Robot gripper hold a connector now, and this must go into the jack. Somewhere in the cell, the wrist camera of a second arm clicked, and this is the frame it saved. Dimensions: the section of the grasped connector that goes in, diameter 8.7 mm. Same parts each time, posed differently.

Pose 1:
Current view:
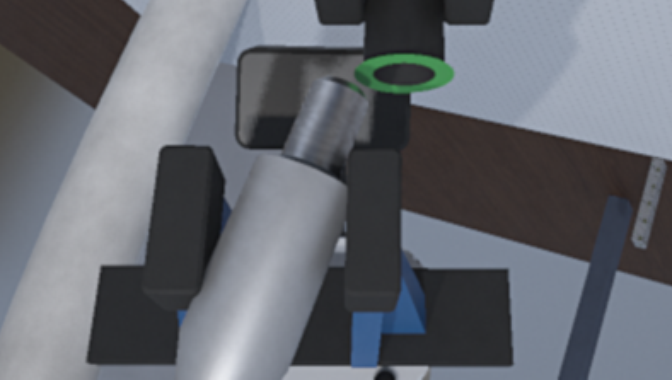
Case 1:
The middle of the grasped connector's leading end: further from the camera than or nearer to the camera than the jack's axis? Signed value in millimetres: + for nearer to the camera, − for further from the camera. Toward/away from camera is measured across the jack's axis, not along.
4.2

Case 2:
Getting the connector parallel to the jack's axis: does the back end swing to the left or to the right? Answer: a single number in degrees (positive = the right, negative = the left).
20
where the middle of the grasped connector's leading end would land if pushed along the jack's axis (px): [344, 62]
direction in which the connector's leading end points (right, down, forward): [0.34, -0.83, 0.43]

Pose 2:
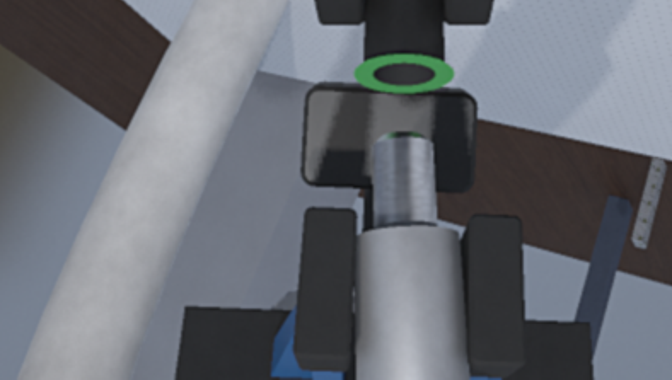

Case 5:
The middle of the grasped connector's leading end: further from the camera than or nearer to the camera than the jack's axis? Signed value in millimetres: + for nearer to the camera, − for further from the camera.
-0.1

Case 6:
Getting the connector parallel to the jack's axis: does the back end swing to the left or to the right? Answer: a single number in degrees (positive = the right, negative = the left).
-3
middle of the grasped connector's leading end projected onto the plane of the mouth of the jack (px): [401, 74]
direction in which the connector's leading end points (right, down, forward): [-0.05, -0.89, 0.45]

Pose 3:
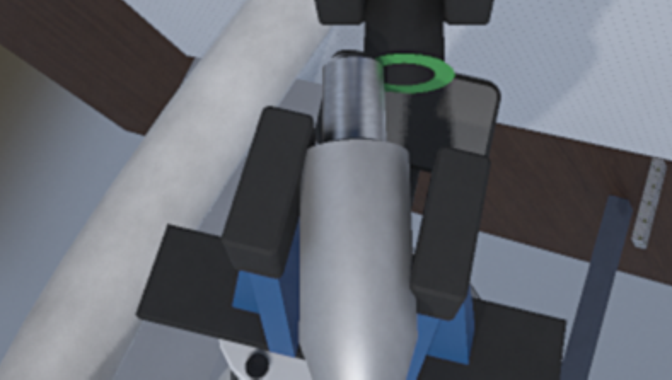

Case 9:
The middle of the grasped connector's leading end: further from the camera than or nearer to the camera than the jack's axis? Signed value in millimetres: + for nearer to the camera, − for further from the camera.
6.2

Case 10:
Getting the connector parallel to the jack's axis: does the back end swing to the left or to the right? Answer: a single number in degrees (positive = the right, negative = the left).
-3
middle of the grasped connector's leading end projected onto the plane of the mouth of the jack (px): [352, 57]
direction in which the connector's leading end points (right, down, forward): [-0.05, -0.88, 0.47]

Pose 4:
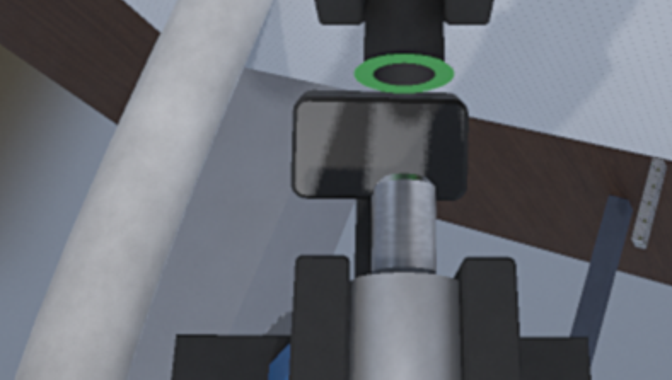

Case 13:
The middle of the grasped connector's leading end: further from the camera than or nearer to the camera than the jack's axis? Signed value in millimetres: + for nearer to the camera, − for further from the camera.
0.0

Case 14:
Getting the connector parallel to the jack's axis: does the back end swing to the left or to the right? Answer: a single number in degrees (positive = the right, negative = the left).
0
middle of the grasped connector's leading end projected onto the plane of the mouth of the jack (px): [404, 74]
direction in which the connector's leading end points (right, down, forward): [0.00, -0.88, 0.48]

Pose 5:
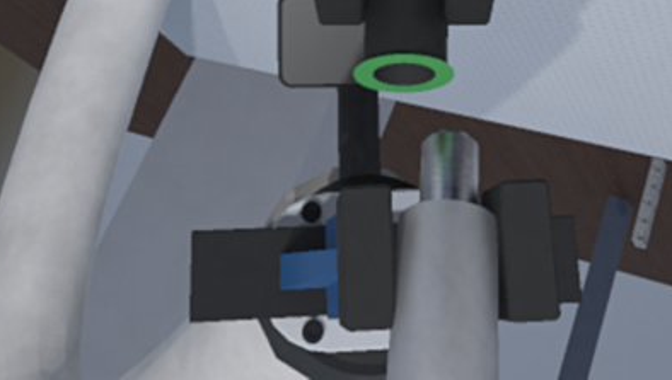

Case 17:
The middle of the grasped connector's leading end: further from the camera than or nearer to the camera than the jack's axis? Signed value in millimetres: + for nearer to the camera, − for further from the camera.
-11.0

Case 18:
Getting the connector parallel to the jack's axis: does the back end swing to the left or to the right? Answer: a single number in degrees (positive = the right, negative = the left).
3
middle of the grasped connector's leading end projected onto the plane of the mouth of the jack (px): [449, 99]
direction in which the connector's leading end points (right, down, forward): [0.06, -0.75, 0.66]

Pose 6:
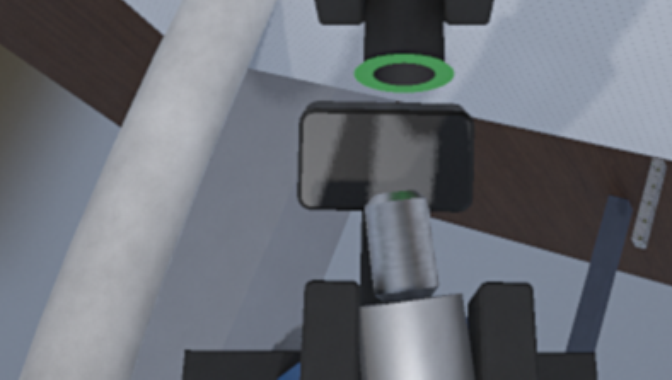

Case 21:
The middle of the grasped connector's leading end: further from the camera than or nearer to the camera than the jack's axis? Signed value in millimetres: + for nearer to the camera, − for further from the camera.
1.5

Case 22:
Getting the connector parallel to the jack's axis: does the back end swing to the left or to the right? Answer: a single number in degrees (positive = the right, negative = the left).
-8
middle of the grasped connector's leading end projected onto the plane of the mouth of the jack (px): [395, 70]
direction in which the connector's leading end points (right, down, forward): [-0.13, -0.94, 0.32]

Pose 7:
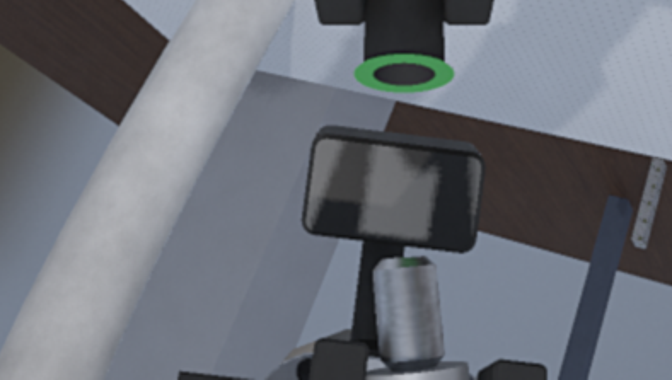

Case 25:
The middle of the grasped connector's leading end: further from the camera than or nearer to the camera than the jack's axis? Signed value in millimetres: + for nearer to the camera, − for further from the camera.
-2.2

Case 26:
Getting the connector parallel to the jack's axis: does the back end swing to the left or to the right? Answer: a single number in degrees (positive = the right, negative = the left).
-5
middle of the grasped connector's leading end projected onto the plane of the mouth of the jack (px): [403, 80]
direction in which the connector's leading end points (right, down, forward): [-0.09, -0.94, 0.32]

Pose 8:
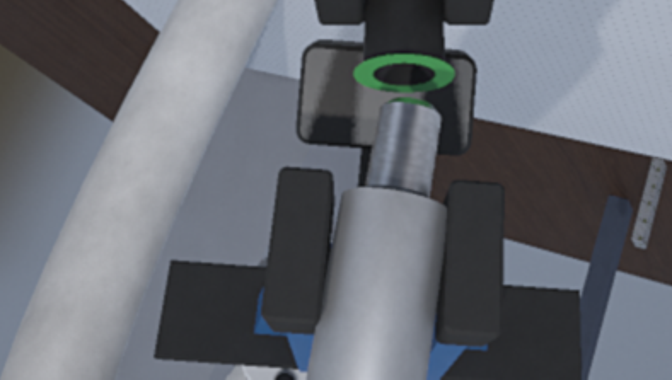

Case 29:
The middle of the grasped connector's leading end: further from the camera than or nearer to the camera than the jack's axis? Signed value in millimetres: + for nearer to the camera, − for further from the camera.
5.3

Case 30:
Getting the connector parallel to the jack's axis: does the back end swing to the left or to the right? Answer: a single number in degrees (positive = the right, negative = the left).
9
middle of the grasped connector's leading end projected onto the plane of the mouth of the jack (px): [411, 60]
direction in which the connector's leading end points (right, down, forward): [0.16, -0.87, 0.46]
